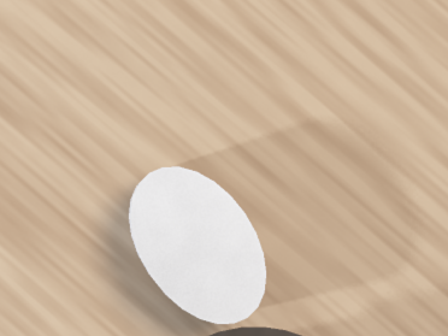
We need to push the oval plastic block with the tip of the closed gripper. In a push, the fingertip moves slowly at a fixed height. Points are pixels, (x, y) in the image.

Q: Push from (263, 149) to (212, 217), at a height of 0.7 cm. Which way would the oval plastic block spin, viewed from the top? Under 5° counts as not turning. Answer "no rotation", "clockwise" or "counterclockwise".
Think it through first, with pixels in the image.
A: In the image, it goes mostly down.
The center of mass is at (195, 244).
The push's line passes through the center of mass.
Pushing down, through the center of mass, slides it with almost no turn.
Answer: no rotation
